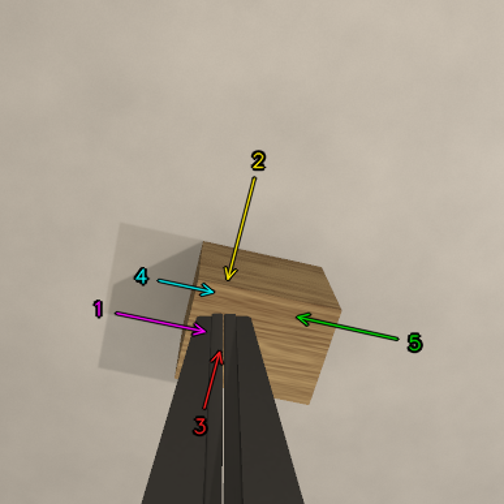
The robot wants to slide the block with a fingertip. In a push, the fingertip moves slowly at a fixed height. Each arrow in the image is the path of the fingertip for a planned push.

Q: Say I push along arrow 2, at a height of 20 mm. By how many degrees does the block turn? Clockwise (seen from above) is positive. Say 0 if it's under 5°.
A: -18
